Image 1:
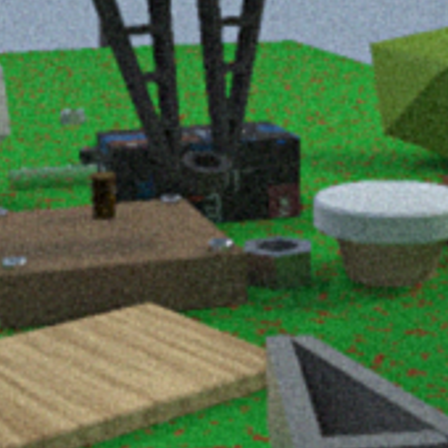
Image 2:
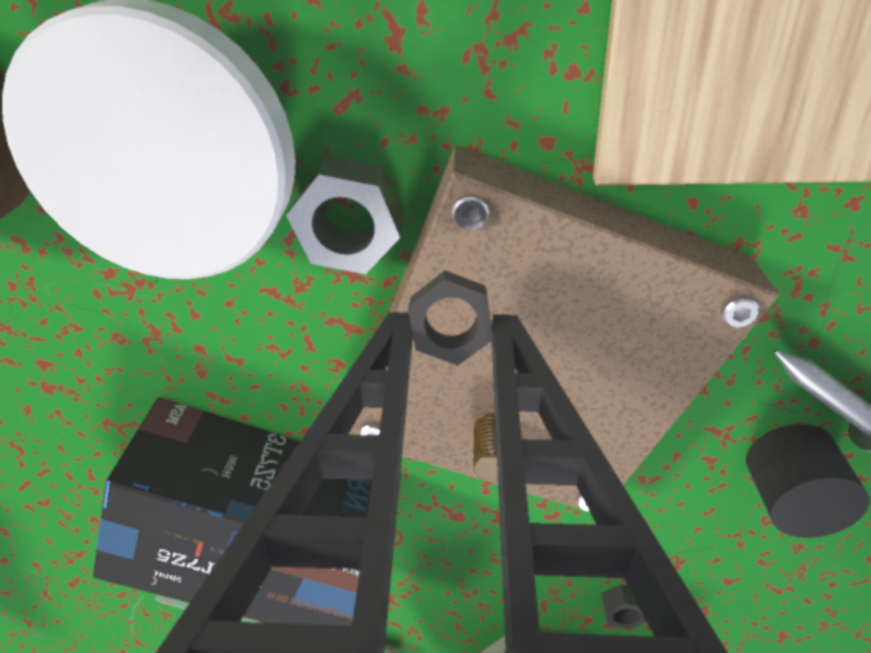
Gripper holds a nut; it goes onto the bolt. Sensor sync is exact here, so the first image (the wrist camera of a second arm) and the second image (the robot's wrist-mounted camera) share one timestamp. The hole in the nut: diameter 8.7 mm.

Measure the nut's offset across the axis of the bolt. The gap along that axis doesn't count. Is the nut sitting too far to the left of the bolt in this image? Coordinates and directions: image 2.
Yes

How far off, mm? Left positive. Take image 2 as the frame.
8 mm

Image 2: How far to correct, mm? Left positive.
-8 mm

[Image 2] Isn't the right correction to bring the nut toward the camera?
No

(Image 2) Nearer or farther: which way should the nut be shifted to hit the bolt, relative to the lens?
Farther

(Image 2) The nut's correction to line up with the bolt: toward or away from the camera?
Away

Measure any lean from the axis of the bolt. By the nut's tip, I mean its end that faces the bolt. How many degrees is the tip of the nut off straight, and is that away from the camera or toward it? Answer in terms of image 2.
17°, away from the camera

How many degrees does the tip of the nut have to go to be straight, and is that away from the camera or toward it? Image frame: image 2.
17°, toward the camera

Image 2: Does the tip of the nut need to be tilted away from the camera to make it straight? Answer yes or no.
no
